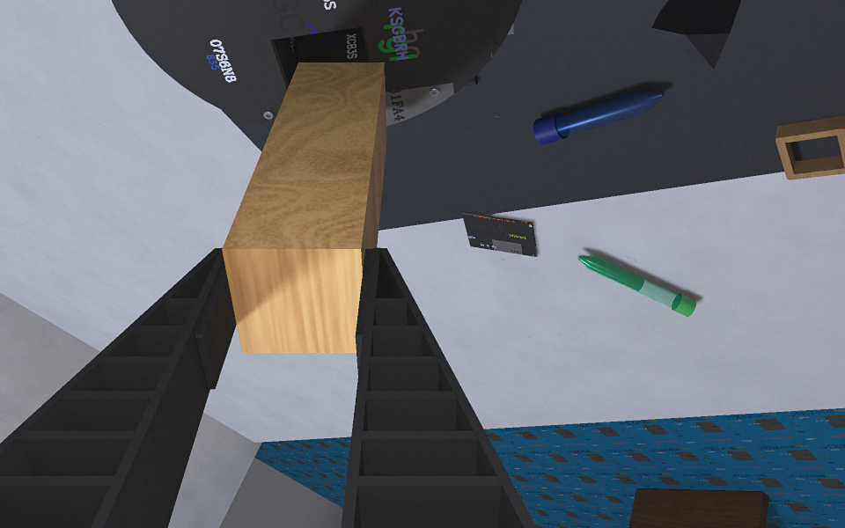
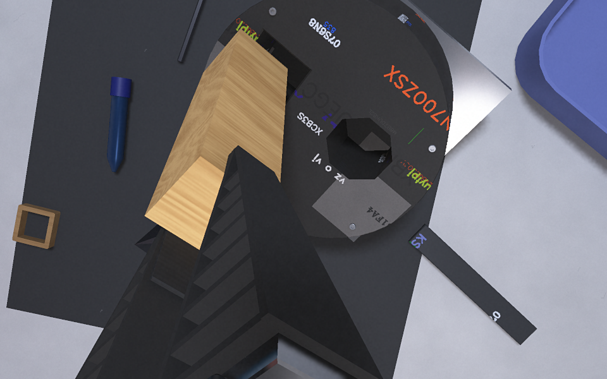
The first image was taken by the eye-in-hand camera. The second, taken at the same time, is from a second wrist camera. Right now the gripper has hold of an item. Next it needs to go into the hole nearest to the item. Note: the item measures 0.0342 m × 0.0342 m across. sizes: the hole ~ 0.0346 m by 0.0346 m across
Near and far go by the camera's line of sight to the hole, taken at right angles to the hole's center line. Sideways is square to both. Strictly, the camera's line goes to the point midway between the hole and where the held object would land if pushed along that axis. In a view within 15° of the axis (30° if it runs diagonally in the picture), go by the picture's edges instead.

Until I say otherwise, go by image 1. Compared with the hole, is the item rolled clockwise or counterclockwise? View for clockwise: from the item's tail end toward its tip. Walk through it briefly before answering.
Across its tip, its midline runs from (302, 103) to (385, 103)
Matched to the hole, that would run from (303, 107) to (385, 98)
So it's rolled about 7° clockwise
Answer: Clockwise
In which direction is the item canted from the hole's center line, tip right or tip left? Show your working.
Tip at (344, 103)
50 mm back along its center line: (331, 158)
If it were straight, that would be at (346, 194)
The difference has a component of 14.3 px left
At about 2.77 px/mm, that's 14.3 / 2.77 = 5.2 mm
Its tail end leans asin(5.2 / 50) = 6° that way, so its tip points right
Answer: Right
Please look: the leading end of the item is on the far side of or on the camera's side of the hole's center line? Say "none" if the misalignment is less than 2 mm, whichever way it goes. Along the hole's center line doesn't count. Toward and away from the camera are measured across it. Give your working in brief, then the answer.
Image 1: tip at (344, 103), hole at (326, 70)
Image 2: tip at (245, 70), hole at (269, 73)
Let g be the gap along the axis, d the offset away from image 1's camera, and s the offset to the right in image 1
s ≈ 6.9 mm
In image 1 it looks 12.7 mm out along the axis: 0.63 g + 0.78 d - 0.01 s = 12.7
In image 2 it looks -8.6 mm across the axis (down is positive): -0.99 d + 0.17 s = -8.6
Solving: g = 8.0 mm, d = 9.9 mm
Answer: Far side
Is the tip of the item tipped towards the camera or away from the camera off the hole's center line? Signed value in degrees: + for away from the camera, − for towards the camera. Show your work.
If it were straight, the item would be seen about 42° from end-on
It's seen about 23° from end-on
Its tail end leans 42 - 23 = 19° towards the camera, so its tip points away from the camera
Answer: 19
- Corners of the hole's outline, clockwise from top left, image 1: (273, 41), (361, 28), (375, 97), (295, 108)
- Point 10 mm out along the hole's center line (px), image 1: (326, 86)
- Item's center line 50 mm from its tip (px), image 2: (236, 109)
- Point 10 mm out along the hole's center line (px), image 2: (263, 77)
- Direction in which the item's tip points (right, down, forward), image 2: [0.00, -0.58, 0.82]
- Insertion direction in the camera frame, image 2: [0.29, -0.41, 0.86]
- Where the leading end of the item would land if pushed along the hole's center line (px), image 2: (250, 67)
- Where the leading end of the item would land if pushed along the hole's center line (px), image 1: (343, 89)
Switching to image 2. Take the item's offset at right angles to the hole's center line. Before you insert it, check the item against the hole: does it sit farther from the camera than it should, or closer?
Farther
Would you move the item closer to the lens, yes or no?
Yes
